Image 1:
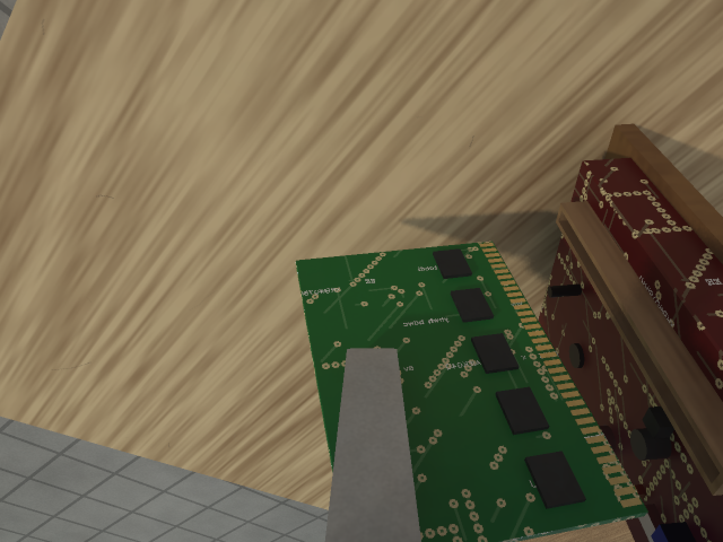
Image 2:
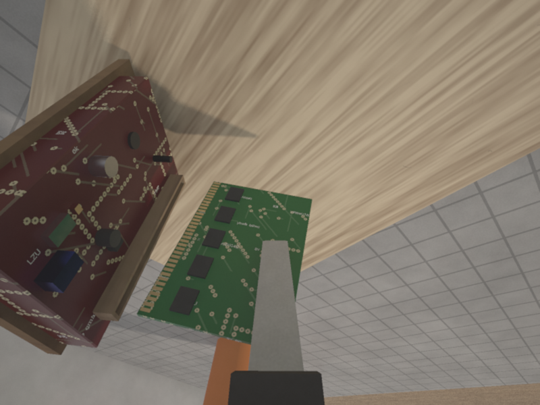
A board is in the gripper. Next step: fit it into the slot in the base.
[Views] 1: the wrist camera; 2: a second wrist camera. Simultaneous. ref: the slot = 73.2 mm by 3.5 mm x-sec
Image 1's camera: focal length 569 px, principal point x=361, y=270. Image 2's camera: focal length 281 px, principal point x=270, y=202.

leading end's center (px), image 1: x=553, y=350
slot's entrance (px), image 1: x=620, y=317
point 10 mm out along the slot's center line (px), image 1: x=574, y=321
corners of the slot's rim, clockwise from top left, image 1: x=561, y=210, x=720, y=473, x=711, y=483, x=558, y=221
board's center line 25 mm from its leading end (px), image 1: x=441, y=365
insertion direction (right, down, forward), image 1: [1.00, -0.07, 0.06]
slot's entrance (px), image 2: x=157, y=233
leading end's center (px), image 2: x=183, y=234
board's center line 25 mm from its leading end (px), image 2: x=240, y=246
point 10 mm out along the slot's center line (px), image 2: x=178, y=235
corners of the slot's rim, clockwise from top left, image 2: x=182, y=178, x=184, y=183, x=118, y=316, x=115, y=311
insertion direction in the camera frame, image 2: [-0.99, -0.06, 0.09]
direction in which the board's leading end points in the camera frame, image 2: [-0.98, -0.18, 0.12]
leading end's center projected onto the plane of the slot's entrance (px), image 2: x=150, y=232
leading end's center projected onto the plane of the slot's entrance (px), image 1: x=619, y=344
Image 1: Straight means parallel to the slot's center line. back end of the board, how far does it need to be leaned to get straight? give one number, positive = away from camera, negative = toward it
+7°
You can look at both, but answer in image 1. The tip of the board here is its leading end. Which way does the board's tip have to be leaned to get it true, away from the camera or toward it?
Toward
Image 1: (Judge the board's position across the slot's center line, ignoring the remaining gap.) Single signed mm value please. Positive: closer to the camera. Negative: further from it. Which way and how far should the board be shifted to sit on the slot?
2
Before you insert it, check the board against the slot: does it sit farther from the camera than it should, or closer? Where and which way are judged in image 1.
Farther
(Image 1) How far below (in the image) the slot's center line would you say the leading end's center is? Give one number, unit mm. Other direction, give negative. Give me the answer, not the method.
6
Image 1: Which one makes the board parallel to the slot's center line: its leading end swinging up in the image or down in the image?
down
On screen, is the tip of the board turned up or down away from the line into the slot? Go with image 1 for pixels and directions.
up
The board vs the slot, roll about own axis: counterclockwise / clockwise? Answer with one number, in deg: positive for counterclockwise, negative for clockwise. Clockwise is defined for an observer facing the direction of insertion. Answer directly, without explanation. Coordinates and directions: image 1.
-1
